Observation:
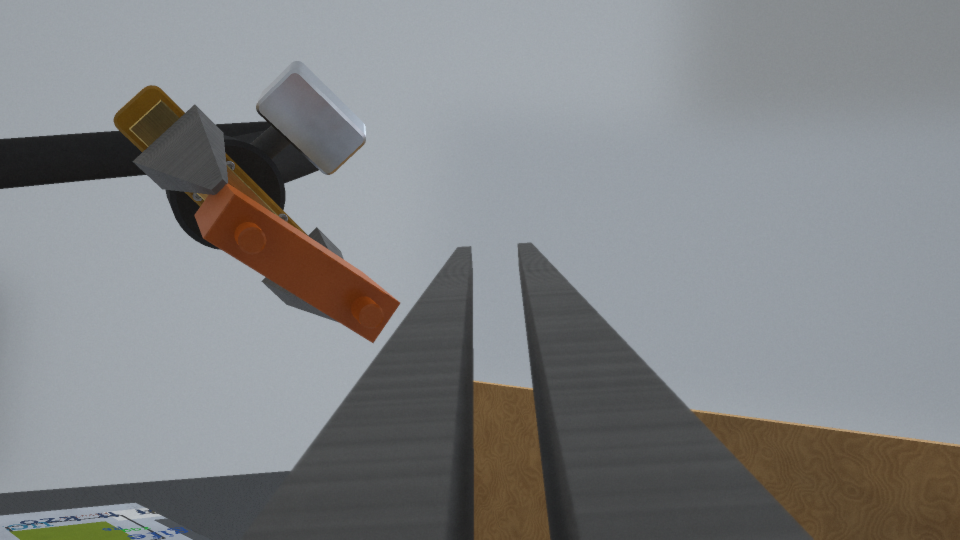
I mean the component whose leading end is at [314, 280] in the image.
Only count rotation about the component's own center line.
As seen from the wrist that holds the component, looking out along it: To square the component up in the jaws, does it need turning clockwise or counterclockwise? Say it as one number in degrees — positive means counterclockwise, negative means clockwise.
+11

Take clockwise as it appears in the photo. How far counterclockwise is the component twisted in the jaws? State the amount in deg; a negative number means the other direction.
+11

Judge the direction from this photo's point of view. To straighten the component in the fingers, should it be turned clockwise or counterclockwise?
clockwise

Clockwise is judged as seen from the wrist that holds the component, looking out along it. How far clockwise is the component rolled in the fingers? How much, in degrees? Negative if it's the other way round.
+11
